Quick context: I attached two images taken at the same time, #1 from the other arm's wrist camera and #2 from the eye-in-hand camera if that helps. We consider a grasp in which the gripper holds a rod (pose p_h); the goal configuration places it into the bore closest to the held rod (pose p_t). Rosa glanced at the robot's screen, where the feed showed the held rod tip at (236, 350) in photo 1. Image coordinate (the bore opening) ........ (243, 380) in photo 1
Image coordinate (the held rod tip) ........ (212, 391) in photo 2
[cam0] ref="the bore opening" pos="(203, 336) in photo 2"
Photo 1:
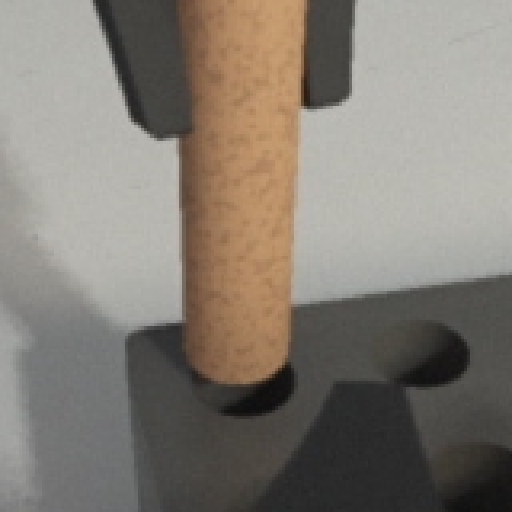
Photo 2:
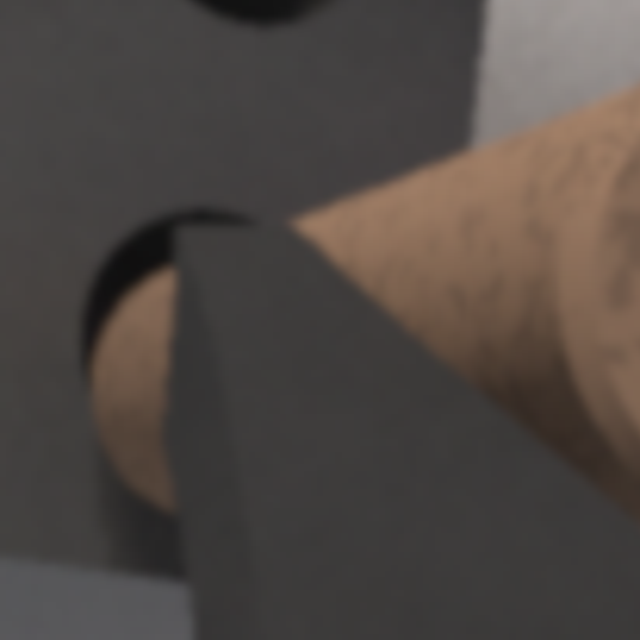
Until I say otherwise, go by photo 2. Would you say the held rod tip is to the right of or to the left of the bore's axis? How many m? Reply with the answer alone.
Left, 0.0003 m
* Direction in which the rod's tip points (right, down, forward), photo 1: [-0.05, 0.71, 0.70]
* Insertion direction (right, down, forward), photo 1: [-0.03, 0.75, 0.67]

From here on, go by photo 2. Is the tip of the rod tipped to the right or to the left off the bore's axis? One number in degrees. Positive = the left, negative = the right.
0
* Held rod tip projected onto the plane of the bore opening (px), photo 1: (236, 365)

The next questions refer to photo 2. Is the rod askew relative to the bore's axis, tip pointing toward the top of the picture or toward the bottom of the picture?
Down
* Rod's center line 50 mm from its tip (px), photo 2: (433, 352)
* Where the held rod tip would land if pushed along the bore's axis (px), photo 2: (200, 390)

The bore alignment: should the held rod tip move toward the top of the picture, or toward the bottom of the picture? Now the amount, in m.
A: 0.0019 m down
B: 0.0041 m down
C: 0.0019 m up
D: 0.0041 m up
D
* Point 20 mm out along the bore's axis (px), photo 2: (274, 334)
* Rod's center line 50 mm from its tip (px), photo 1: (238, 124)

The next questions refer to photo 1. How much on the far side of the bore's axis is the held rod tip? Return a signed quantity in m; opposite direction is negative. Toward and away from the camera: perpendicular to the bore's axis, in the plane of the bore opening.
0.0039

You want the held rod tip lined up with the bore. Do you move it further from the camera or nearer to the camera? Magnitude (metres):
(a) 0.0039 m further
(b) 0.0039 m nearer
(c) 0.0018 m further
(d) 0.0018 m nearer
b
